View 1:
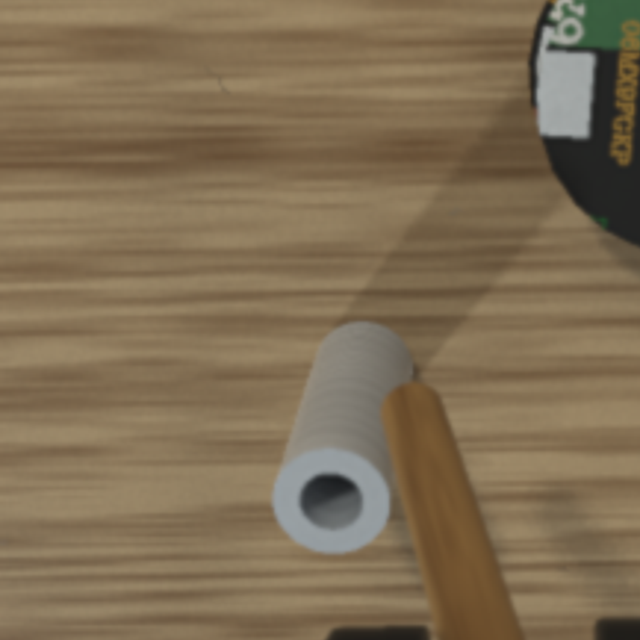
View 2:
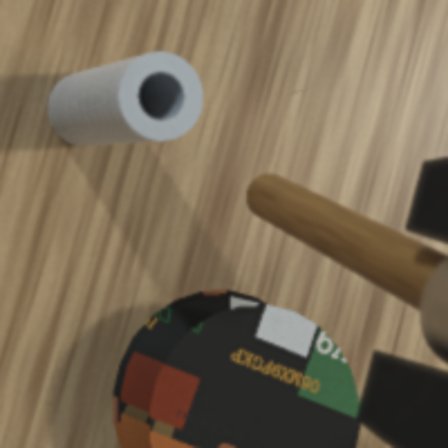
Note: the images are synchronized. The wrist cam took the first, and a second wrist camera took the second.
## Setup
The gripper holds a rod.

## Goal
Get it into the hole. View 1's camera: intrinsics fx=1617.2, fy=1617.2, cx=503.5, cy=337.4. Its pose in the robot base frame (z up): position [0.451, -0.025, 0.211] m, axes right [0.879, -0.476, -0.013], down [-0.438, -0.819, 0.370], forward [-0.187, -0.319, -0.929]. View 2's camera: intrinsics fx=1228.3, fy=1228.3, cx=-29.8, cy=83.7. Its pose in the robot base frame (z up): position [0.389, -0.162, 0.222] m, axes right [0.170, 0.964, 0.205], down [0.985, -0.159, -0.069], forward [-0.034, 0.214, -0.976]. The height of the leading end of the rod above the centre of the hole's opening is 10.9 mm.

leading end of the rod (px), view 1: [412, 411]
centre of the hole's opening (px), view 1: [331, 501]
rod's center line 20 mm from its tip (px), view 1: [437, 496]
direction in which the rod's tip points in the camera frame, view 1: [-0.18, -0.37, 0.91]
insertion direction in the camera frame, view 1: [0.01, -0.37, 0.93]
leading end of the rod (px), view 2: [268, 196]
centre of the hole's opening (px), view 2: [161, 96]
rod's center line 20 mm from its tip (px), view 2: [324, 225]
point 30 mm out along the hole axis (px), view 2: [242, 82]
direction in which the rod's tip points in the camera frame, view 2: [-0.14, -0.11, 0.98]
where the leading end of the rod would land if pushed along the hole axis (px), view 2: [237, 194]
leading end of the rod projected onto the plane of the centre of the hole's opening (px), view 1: [418, 372]
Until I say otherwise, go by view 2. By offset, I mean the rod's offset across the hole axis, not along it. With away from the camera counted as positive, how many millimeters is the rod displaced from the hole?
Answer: 11.6 mm
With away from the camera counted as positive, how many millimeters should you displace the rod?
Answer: -11.6 mm
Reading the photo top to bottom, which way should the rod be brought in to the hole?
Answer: Toward the top
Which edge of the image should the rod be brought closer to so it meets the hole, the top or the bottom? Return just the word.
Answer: top
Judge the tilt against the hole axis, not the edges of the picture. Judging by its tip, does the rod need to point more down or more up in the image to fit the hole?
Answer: down
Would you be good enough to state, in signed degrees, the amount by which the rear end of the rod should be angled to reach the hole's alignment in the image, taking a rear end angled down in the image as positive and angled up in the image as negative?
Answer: -10°
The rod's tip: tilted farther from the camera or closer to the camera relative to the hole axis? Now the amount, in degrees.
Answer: 4° farther
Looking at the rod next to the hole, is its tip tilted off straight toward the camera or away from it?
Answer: Its tip is tilted off away from the camera.
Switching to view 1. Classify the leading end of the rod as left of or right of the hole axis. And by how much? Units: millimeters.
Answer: 6.9 mm right
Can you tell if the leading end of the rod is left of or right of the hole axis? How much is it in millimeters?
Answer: 6.9 mm right
